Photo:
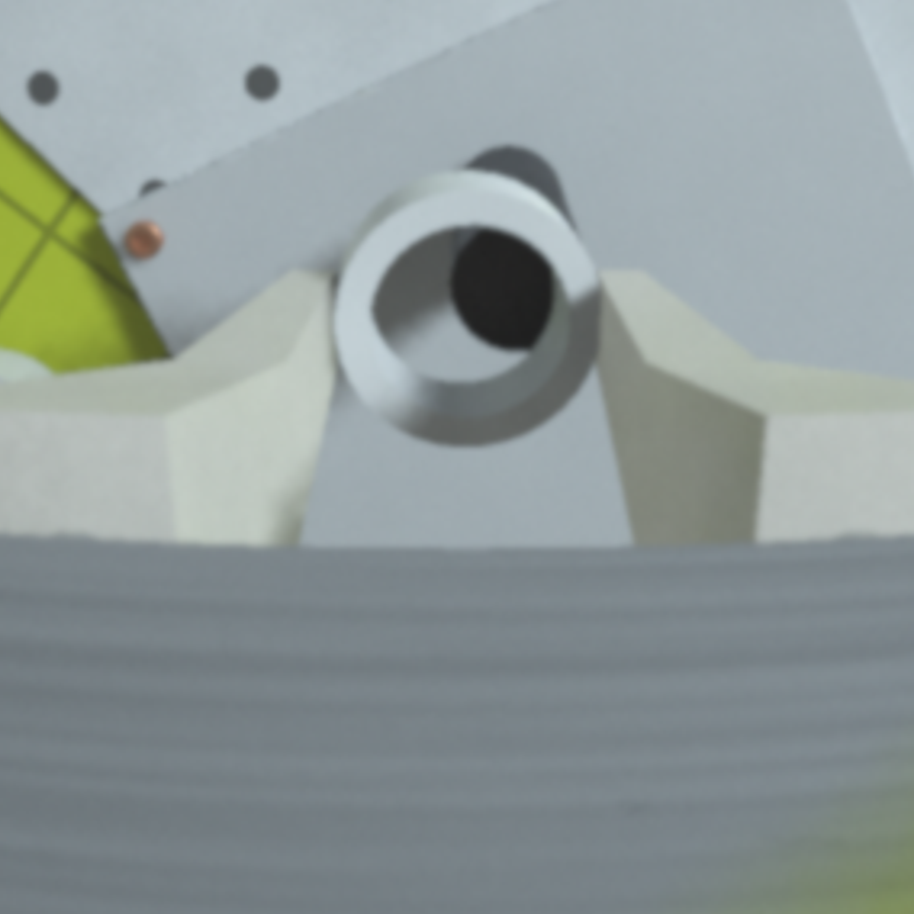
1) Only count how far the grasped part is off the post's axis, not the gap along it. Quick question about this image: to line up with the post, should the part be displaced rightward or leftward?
It should be displaced rightward.
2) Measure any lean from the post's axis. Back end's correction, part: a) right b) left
b
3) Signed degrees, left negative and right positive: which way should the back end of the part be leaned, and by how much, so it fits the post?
-4°
